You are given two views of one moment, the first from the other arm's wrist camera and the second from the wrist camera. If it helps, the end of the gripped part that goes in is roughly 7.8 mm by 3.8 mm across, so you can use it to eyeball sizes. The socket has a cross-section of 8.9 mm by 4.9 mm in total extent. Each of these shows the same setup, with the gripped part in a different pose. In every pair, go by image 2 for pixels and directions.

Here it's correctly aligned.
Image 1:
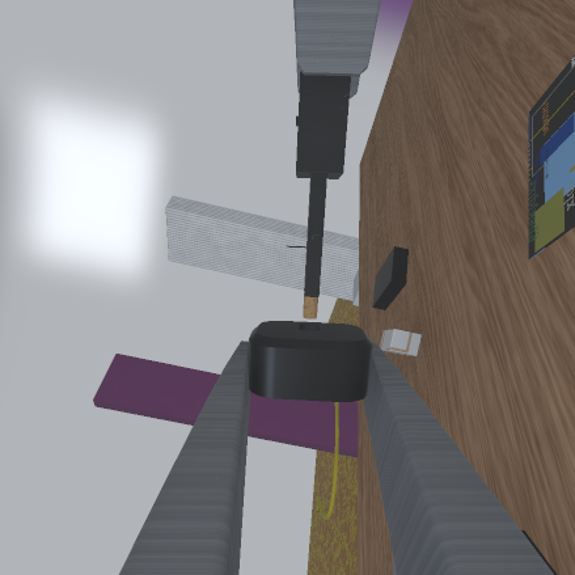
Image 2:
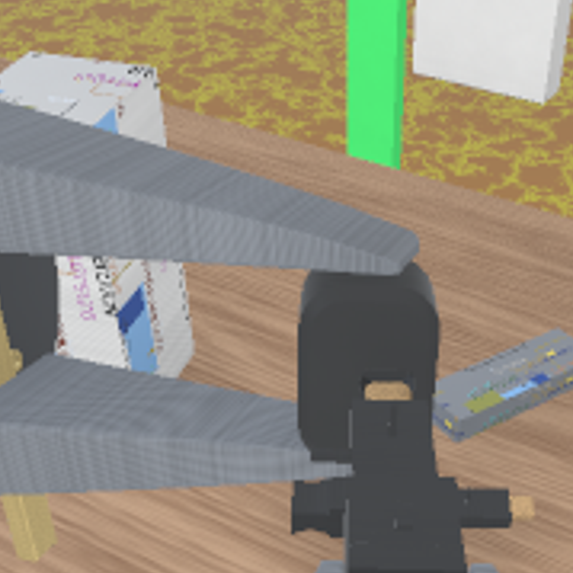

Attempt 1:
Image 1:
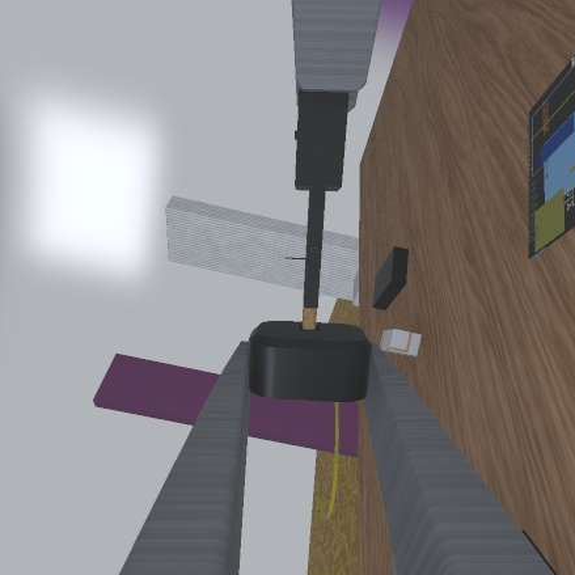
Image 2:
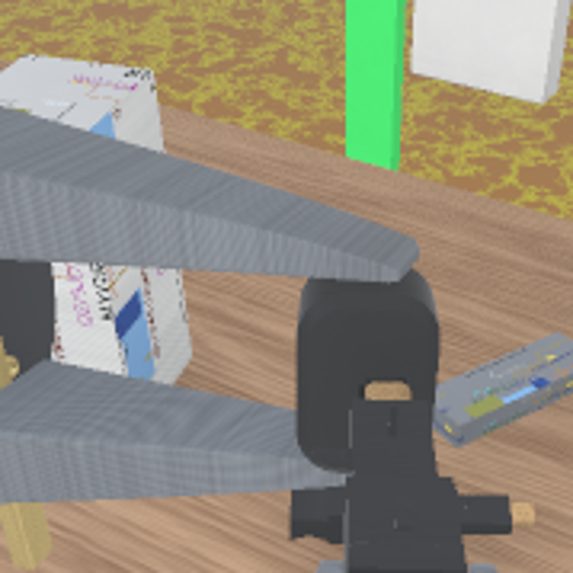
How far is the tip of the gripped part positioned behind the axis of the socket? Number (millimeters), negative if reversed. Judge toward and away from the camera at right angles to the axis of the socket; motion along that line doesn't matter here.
-0.1

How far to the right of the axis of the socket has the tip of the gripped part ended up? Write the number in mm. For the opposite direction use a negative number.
0.2

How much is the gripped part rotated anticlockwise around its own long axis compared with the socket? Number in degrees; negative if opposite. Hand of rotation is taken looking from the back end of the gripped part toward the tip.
0

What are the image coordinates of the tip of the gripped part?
[387, 392]

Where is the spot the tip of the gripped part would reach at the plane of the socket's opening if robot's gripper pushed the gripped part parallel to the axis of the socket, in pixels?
[387, 392]

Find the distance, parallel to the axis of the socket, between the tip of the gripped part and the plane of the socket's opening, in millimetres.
0.2 mm
